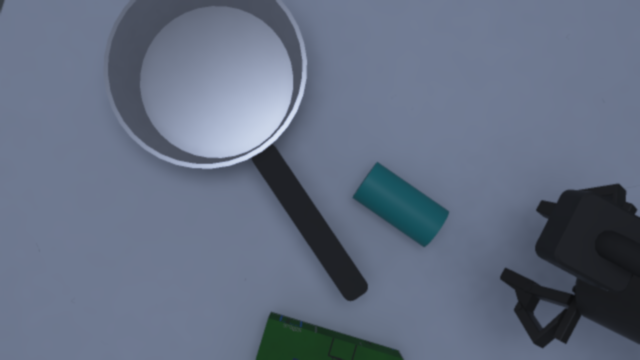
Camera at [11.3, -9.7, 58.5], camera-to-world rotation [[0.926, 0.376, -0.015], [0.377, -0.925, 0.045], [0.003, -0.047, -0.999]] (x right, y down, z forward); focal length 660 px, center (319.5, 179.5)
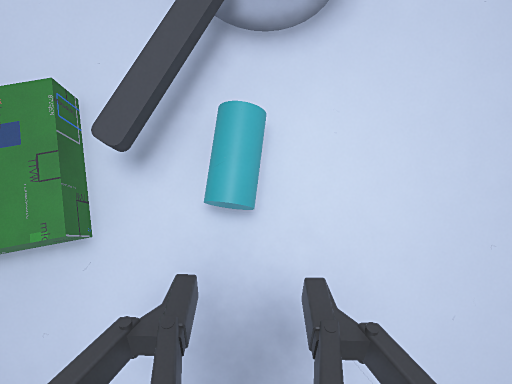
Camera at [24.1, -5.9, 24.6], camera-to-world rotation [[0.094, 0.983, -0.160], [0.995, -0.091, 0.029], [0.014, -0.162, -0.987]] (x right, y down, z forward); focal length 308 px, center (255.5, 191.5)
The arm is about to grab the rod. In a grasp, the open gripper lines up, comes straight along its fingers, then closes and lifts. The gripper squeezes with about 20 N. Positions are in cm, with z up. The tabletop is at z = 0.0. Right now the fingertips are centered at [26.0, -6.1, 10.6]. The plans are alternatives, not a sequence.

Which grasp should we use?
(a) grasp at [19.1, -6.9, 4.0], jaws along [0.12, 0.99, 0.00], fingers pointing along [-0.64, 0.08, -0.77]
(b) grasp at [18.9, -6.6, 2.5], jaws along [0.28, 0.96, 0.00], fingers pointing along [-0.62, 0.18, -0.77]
(b)

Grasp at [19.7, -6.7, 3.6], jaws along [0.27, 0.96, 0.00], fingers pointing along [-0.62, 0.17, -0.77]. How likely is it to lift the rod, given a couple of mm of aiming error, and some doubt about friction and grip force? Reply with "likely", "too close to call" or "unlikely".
too close to call

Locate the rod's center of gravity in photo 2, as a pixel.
[235, 157]

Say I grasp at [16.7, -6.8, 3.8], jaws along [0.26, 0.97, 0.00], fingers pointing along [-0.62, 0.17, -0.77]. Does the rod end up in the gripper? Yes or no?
No

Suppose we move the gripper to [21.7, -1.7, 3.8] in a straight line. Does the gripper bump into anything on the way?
No.

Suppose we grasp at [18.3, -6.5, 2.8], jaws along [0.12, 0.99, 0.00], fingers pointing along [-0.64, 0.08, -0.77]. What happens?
It's held firmly, and lifts cleanly.

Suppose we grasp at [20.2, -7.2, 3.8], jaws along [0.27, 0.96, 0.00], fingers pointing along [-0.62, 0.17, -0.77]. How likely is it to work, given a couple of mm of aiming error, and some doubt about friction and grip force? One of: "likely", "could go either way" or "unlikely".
unlikely

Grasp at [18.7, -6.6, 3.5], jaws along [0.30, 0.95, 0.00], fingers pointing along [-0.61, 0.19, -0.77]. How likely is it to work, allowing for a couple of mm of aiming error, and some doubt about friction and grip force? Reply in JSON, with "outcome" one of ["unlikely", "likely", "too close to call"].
{"outcome": "unlikely"}

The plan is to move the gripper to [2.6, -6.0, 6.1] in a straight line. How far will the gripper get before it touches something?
About 20.7 cm

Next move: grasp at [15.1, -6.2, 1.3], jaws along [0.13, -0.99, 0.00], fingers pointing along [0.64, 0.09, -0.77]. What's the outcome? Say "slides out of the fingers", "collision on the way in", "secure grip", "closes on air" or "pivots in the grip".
collision on the way in

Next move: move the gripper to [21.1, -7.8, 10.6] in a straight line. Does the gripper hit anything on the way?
No
